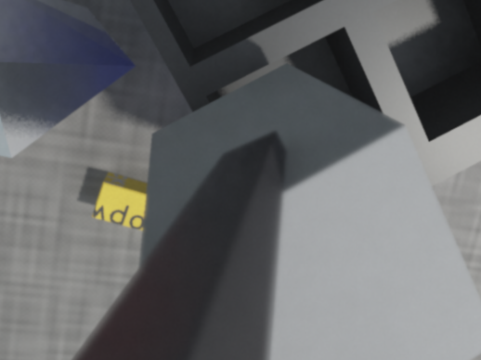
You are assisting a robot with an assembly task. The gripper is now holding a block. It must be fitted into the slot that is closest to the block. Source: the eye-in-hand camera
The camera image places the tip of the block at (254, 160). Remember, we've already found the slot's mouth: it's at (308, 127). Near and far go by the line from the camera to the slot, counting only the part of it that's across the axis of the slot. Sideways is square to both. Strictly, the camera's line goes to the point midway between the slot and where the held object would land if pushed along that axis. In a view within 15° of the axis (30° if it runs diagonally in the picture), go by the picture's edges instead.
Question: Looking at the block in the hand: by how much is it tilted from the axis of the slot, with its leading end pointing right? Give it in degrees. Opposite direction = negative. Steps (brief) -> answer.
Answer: Leading end at (254, 160)
50 mm back along its center line: (294, 232)
If it were straight, that would be at (274, 241)
The difference has a component of 21.1 px right
At about 5.25 px/mm, that's 21.1 / 5.25 = 4.0 mm
Its tail end leans asin(4.0 / 50) = 5° that way, so its leading end points left
Answer: -5
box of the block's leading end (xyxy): [152, 63, 346, 254]
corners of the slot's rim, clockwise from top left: (205, 96), (344, 26), (402, 155), (274, 221)
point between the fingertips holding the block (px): (313, 258)
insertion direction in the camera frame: [-0.17, -0.24, 0.96]
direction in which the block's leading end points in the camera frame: [-0.24, -0.21, 0.95]
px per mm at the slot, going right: 3.3
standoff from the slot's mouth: 11.3 mm
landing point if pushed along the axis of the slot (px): (251, 148)
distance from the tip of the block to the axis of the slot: 18.2 mm
